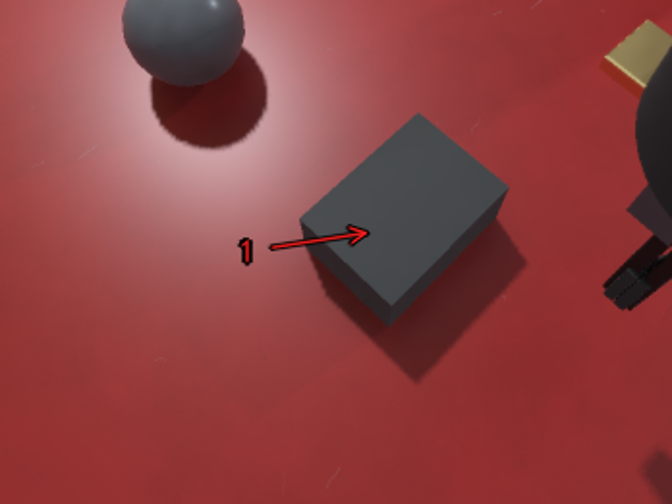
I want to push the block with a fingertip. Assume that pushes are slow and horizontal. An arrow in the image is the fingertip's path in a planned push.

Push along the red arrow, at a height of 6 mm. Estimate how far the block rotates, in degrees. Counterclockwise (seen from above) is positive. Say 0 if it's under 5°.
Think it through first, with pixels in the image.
The push goes from (272, 247) to (365, 233).
In the image, it goes mostly right.
The center of mass is at (403, 217). Projected to the push's height, it's at (402, 227).
The push's line passes through the center of mass.
Pushing right, through the center of mass, slides it with almost no turn.
Answer: 0
